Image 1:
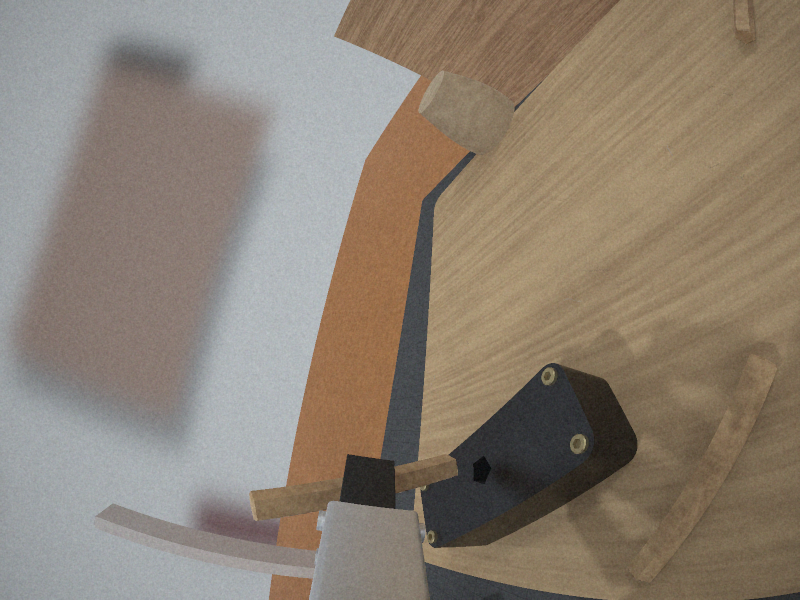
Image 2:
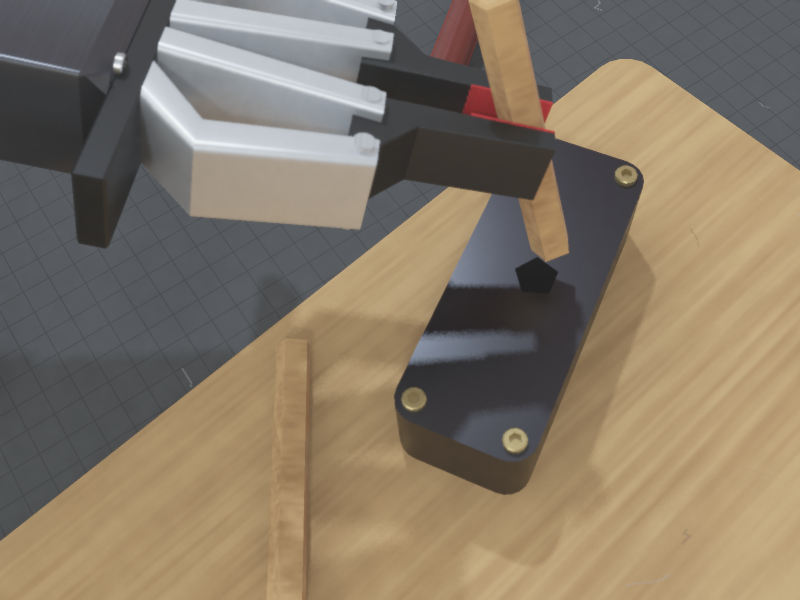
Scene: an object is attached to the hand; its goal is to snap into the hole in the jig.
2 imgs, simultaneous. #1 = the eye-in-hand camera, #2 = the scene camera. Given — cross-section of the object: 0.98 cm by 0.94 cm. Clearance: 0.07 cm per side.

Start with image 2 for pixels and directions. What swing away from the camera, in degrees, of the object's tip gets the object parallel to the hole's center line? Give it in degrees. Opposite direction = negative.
11
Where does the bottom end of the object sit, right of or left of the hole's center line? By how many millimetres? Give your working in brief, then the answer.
Tip at [552, 248], hole at [536, 276]
Gap along the axis ≈ 11.8 mm
Pushed straight in, it lands at [547, 271]
Its miss has a component of 10.5 px right
Scale that way ≈ 3.82 px/mm
Offset = 10.5 / 3.82 = 2.7 mm
So: right, 2.7 mm
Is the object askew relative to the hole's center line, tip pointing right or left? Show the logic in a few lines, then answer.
Tip at [552, 248]
50 mm back along its center line: [515, 88]
If it were straight, that would be at [575, 120]
The difference has a component of 65.7 px left
At about 4.81 px/mm, that's 65.7 / 4.81 = 13.7 mm
Its back end leans asin(13.7 / 50) = 16° that way, so its tip points right
So: right
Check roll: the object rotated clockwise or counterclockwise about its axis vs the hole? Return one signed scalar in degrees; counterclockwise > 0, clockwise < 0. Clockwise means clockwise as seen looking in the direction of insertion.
23
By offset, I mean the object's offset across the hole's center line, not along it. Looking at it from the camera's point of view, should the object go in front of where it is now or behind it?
front
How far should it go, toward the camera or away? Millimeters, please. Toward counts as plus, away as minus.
+2.0 mm
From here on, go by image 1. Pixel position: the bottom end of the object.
[451, 465]
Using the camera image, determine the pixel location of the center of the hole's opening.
[481, 470]
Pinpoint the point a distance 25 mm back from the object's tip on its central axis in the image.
[393, 481]
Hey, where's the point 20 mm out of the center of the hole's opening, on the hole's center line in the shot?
[437, 466]
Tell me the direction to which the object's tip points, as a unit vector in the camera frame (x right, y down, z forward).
[0.86, 0.01, 0.51]
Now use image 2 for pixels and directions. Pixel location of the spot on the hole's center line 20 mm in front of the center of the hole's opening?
[542, 235]
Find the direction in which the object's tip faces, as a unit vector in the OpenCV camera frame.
[0.27, 0.64, 0.72]
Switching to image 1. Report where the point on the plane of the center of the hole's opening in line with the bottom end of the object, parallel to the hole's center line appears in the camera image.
[476, 468]
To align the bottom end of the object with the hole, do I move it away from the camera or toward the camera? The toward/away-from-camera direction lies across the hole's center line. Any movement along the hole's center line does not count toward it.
toward
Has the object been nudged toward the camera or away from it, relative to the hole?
Away from it
